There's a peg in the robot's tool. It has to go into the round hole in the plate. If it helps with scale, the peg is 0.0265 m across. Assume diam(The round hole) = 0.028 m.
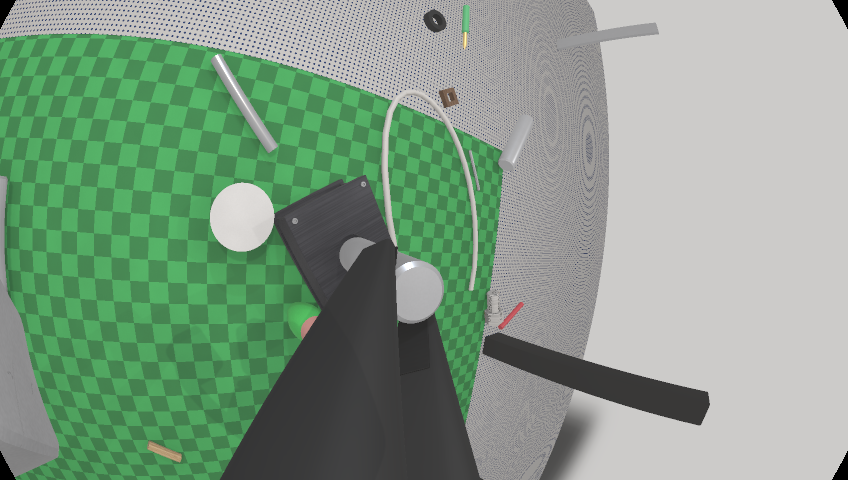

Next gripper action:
Swing the peg's back end 4 deg toward the top of the picture and 15 deg further from the camera, pivoting on its tip. Move the peg 0.9 mm toward the top of the picture. Then guide it straight in.

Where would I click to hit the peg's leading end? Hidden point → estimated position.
(356,254)

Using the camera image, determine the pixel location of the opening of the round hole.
(353,252)

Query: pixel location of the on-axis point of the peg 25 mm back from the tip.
(365,260)

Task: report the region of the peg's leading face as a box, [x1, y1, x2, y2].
[341, 239, 371, 269]

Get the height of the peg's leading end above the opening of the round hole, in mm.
6.4

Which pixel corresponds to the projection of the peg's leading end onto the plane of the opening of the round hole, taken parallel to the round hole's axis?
(352,253)

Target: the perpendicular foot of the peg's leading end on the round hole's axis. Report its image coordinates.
(357,253)

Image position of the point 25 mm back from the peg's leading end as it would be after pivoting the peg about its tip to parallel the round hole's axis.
(374,260)

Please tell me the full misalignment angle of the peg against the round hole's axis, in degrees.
16
